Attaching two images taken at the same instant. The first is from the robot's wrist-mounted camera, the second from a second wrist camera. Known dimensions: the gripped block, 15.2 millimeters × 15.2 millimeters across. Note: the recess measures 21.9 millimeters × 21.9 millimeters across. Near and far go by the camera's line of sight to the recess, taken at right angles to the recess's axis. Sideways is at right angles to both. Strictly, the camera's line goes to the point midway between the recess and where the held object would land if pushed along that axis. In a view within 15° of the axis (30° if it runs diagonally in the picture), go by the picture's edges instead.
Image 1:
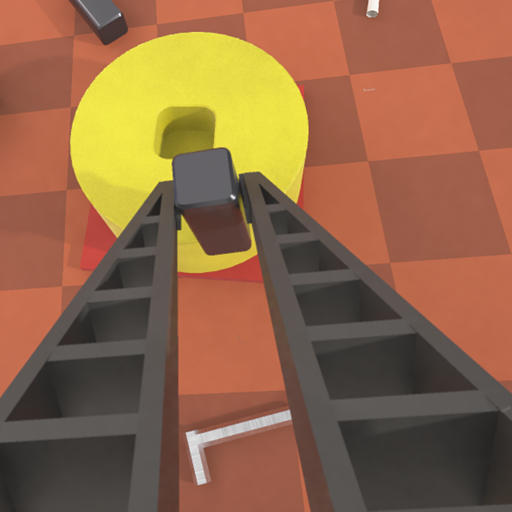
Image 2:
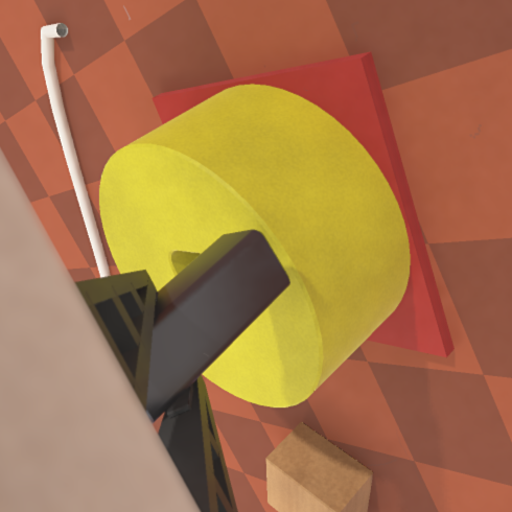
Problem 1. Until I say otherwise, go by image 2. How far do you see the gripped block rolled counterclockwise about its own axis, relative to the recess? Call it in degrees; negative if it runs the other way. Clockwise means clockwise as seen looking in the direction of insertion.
10
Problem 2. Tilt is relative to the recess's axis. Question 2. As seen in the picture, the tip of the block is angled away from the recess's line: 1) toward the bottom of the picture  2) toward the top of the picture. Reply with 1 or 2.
2
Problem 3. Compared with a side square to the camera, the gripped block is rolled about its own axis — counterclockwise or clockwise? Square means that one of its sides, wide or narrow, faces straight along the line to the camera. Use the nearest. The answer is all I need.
Clockwise
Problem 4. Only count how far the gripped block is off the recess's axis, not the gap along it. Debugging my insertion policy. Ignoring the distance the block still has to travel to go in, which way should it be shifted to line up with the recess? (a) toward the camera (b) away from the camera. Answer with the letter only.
b
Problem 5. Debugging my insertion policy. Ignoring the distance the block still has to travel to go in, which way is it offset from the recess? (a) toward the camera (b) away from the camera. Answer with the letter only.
a
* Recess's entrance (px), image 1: (184, 131)
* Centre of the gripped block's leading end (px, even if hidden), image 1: (225, 231)
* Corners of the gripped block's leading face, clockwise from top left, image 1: (203, 214), (244, 208), (249, 248), (207, 254)
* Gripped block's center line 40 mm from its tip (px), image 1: (205, 182)
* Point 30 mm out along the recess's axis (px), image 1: (172, 85)
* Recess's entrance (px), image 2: (201, 286)
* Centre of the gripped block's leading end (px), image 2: (257, 257)
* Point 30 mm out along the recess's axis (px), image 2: (120, 347)
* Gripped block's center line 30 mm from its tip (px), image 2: (164, 345)
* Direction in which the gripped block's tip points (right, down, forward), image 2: [0.65, -0.57, 0.49]
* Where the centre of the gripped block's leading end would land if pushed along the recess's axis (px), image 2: (280, 239)
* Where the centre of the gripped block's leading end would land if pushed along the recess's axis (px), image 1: (227, 238)
